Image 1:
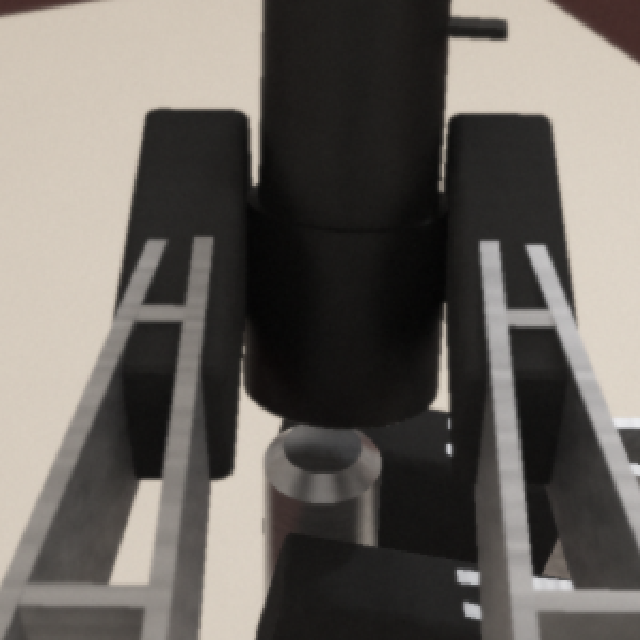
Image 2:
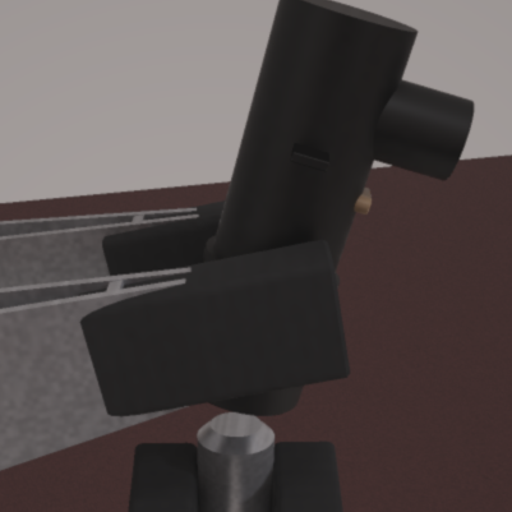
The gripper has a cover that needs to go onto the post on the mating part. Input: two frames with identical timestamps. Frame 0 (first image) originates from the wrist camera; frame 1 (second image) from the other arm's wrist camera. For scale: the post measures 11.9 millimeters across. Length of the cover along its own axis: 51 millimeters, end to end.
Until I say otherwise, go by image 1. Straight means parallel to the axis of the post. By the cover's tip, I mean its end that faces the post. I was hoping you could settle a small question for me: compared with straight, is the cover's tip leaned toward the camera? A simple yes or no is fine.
Yes
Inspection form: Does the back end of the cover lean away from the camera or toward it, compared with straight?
The back end leans 15° away from the camera.
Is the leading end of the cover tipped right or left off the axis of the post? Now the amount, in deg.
left, 1°
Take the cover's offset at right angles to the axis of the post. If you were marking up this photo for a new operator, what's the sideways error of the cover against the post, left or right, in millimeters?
Right, 1.7 mm
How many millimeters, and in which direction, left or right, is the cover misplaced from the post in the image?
1.7 mm, right
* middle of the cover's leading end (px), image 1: (341, 386)
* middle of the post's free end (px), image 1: (322, 446)
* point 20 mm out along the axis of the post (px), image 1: (325, 284)
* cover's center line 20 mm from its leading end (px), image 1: (349, 190)
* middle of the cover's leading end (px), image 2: (236, 382)
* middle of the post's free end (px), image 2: (236, 424)
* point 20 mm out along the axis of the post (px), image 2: (237, 300)
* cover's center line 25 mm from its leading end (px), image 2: (285, 221)
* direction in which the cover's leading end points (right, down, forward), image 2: [-0.25, 0.83, 0.50]
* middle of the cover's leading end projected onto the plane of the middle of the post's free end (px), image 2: (235, 429)
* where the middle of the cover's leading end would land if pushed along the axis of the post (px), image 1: (339, 446)
